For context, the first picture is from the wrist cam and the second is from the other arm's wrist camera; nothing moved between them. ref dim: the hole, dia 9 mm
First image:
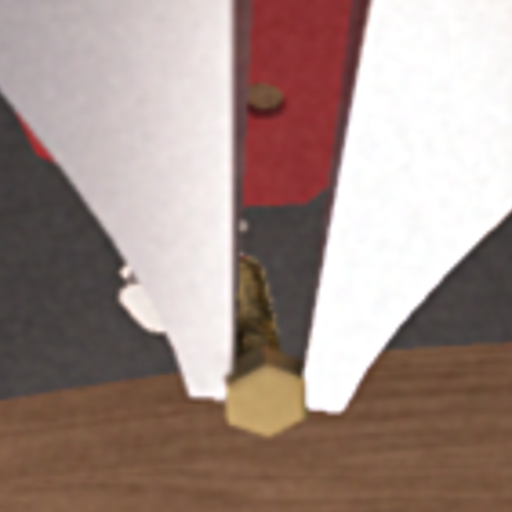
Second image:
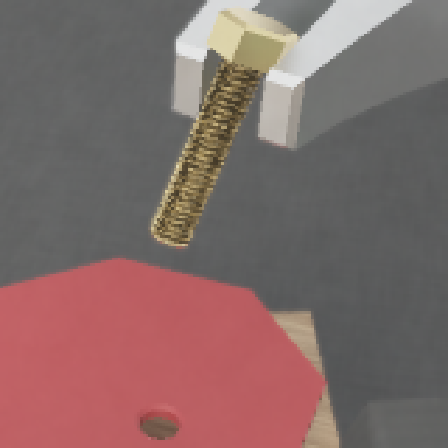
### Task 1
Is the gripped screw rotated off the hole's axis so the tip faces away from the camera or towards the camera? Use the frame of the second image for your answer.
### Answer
Towards

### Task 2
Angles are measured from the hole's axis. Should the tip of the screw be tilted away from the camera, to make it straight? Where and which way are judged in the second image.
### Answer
Yes

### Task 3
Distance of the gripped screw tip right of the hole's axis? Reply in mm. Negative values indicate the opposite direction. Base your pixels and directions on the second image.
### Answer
-0.8

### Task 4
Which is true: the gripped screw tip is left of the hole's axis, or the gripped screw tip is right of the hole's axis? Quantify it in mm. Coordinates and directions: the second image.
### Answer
Left, 0.8 mm

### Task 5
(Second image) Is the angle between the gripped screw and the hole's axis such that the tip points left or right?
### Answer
Left
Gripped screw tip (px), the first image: (242, 273)
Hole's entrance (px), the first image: (262, 101)
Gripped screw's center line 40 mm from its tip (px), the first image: (267, 400)
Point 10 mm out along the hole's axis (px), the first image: (258, 129)
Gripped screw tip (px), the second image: (168, 237)
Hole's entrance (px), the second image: (160, 421)
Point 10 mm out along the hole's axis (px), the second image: (162, 388)
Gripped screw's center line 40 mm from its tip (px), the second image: (257, 29)
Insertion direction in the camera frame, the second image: [0.04, 0.72, 0.69]
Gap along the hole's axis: 51.0 mm
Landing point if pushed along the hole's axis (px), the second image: (155, 427)
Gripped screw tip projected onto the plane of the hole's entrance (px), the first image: (262, 108)

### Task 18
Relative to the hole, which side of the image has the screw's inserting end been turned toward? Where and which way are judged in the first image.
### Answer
Left
